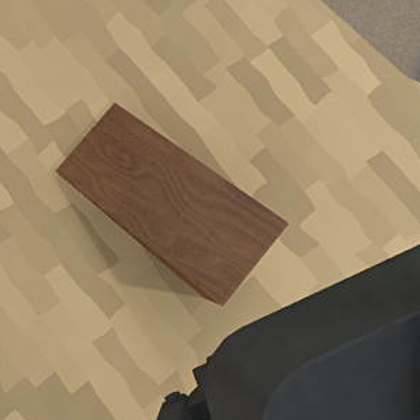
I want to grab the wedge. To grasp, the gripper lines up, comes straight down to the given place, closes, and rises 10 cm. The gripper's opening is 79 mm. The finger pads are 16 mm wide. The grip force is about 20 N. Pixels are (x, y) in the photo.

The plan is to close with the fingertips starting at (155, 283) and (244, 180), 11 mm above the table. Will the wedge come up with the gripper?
Yes.
